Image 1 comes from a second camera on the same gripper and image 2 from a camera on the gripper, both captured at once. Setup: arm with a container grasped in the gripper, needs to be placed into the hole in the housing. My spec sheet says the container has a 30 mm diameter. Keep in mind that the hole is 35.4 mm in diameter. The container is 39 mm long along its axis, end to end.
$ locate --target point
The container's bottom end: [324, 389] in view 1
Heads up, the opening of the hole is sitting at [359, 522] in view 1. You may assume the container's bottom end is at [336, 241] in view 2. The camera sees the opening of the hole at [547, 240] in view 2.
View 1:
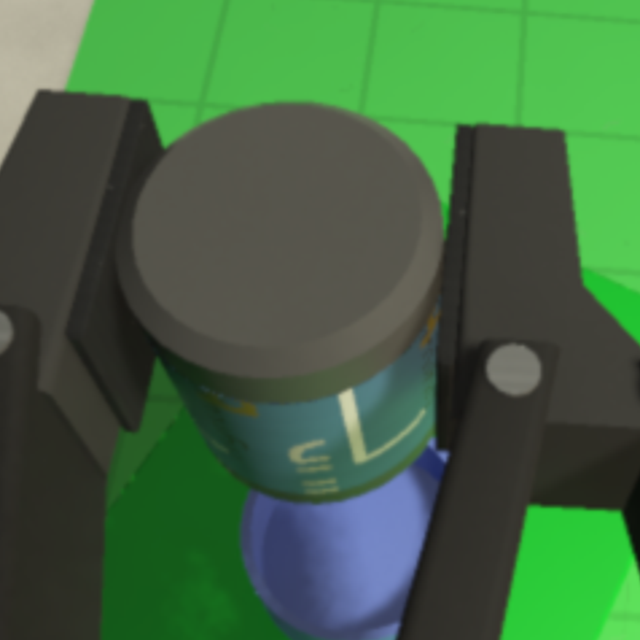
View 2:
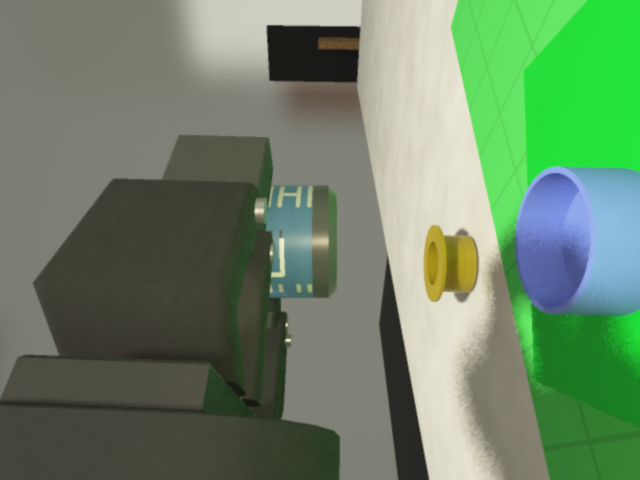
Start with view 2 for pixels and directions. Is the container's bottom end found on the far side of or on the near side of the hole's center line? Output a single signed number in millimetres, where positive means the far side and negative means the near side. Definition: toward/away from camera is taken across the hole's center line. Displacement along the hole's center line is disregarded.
0

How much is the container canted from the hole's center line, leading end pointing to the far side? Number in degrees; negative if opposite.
0

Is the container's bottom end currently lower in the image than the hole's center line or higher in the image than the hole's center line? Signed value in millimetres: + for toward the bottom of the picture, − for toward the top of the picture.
2

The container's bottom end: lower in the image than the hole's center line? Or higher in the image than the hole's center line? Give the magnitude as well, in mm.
2 mm lower

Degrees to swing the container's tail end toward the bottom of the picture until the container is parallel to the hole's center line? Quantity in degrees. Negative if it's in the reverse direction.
-1

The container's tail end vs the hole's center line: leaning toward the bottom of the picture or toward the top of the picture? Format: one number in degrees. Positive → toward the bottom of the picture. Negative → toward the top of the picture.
1

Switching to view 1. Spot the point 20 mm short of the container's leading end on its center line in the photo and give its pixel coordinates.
[304, 313]

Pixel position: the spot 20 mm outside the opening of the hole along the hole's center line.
[351, 480]

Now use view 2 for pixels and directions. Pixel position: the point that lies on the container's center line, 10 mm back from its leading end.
[298, 241]

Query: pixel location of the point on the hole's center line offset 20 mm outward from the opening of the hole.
[472, 238]

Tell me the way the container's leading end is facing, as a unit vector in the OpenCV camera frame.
[1.00, 0.00, -0.03]

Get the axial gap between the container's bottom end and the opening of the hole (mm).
56

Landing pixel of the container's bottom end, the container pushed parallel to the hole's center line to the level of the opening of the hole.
[548, 246]

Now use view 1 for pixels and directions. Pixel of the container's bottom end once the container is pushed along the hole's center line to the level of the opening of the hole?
[354, 531]
